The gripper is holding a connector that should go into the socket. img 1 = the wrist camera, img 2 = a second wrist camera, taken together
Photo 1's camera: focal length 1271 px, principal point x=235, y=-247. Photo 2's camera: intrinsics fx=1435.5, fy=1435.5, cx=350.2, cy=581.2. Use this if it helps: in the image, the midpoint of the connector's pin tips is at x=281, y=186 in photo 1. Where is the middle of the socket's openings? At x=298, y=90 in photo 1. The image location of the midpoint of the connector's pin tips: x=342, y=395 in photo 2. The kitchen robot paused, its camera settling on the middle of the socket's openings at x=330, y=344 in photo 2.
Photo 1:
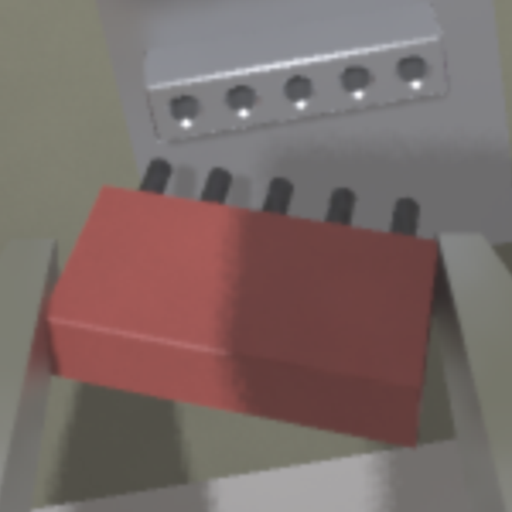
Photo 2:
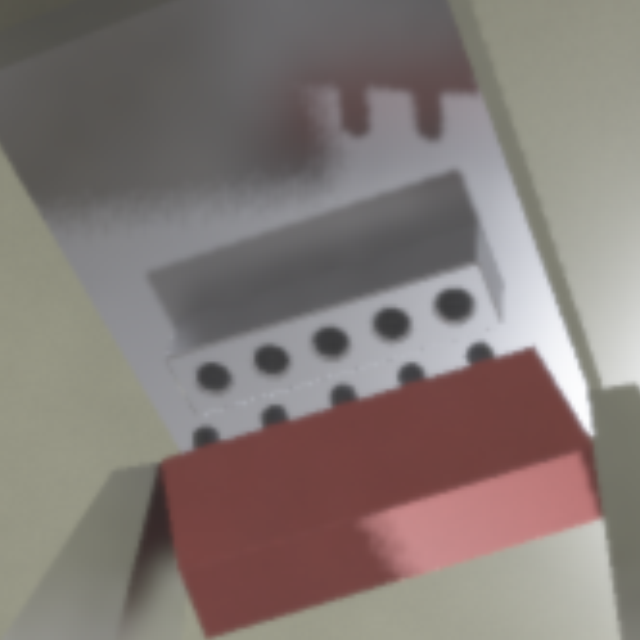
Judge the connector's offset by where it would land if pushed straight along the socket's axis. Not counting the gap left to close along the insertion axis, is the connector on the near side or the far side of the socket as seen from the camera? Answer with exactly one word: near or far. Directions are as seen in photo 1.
far
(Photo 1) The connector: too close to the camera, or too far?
Too far
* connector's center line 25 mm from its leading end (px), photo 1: x=235, y=347
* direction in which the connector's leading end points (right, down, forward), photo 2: [-0.18, -0.58, 0.79]
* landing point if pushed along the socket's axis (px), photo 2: x=353, y=319
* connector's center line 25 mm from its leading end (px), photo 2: x=387, y=518
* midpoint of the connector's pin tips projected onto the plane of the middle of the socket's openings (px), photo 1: x=272, y=109
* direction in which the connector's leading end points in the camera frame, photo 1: [0.24, -0.40, 0.88]
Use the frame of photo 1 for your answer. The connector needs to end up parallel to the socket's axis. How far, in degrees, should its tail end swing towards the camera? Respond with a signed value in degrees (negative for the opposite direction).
1
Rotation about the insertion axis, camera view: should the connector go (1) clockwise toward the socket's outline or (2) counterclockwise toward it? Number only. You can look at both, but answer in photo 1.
2
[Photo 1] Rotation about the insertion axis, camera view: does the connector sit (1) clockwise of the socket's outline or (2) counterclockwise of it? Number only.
1
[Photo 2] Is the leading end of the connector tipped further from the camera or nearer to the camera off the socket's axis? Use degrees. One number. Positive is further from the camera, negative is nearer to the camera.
9
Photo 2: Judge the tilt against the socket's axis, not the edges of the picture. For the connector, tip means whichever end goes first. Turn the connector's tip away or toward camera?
toward
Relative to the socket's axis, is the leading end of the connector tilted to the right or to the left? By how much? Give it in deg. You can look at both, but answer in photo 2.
left, 14 deg
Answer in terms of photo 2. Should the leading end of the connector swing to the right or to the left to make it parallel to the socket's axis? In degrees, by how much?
right, 14 deg
